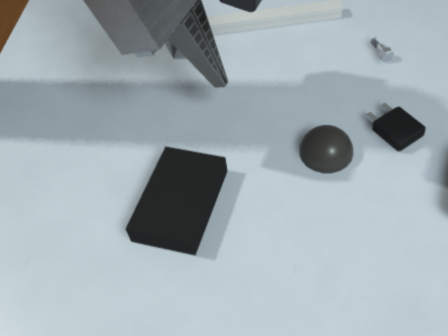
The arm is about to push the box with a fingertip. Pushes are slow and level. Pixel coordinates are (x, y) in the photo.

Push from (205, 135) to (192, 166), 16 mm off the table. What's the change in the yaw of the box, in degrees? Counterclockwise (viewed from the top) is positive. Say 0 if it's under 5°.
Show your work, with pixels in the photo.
In the photo, it goes mostly down.
The center of mass is at (179, 198).
The push's line passes through the center of mass.
Pushing down, through the center of mass, slides it with almost no turn.
Answer: 0
